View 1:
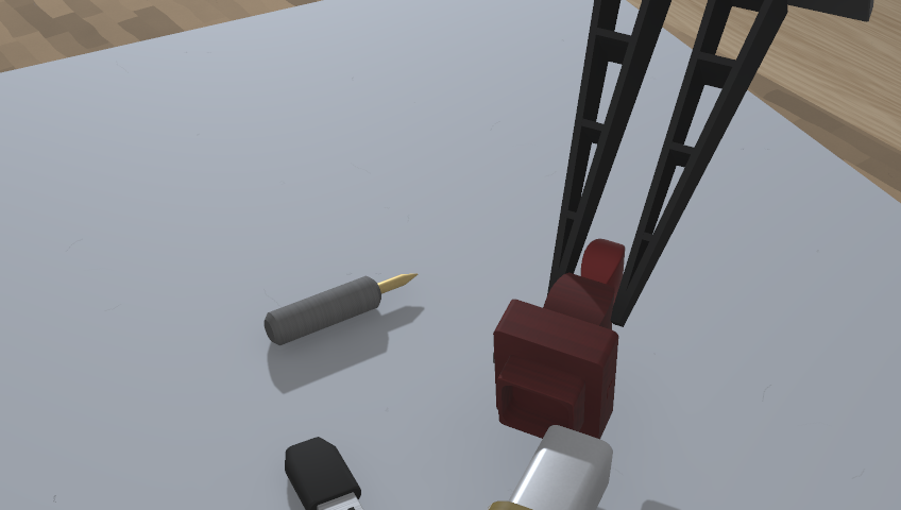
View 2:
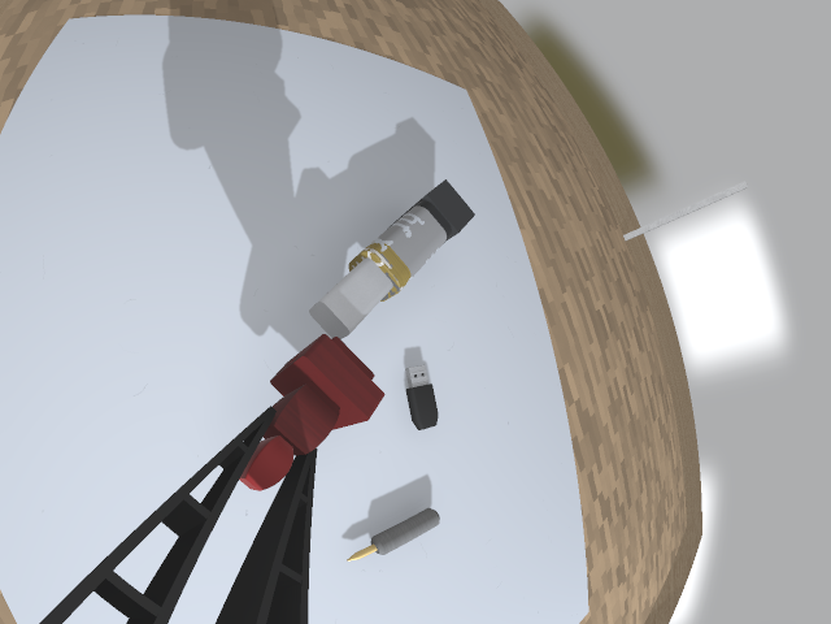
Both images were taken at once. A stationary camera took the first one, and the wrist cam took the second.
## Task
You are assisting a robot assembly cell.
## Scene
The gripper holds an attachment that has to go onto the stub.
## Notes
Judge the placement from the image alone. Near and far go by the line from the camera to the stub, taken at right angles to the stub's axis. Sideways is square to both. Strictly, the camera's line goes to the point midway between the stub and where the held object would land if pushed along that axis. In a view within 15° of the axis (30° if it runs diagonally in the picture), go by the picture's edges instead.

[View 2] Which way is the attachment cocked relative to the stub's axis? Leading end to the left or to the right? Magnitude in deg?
left, 1°

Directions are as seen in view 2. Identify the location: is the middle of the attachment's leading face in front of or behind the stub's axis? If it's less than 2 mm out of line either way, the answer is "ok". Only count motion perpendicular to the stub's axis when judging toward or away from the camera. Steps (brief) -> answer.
View 2: leading end at (342, 363), stub at (328, 322)
View 1: leading end at (534, 414), stub at (578, 456)
Let g be the gap along the axis, d the offset away from view 2's camera, and s the offset to the right in view 2
s ≈ 17.3 mm
In view 2 it looks 8.7 mm out along the axis: 0.91 g + 0.42 d - 0.03 s = 8.7
In view 1 it looks 5.0 mm out along the axis: 0.76 g - 0.65 d - 0.07 s = 5.0
Solving: g = 9.4 mm, d = 1.5 mm
=> ok

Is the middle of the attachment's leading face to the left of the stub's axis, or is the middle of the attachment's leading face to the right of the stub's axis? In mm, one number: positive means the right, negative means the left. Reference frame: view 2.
17.3

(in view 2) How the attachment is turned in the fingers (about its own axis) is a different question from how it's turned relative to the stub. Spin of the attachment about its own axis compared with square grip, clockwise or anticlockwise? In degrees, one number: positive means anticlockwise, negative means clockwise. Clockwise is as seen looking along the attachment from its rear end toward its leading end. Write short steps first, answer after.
Across its leading end, its midline runs from (323, 344) to (361, 382)
Square in the fingers, that would run from (324, 344) to (361, 382)
So it's rolled about 1° anticlockwise
=> 1

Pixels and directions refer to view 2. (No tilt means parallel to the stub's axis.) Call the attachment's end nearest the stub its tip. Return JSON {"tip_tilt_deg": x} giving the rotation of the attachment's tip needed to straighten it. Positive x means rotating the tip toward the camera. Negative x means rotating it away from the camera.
{"tip_tilt_deg": 11}

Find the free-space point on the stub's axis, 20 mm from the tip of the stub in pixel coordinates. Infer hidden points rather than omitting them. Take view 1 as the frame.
(601, 411)

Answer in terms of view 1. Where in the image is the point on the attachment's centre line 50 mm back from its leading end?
(594, 293)

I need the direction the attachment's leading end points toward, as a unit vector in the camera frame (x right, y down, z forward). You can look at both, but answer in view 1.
[-0.42, 0.70, -0.59]

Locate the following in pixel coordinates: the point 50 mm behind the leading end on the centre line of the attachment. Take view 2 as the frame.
(274, 450)

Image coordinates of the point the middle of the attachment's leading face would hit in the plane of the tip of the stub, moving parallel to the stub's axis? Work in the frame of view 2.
(355, 349)

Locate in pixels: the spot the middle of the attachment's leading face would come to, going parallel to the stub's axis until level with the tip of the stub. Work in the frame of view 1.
(522, 435)
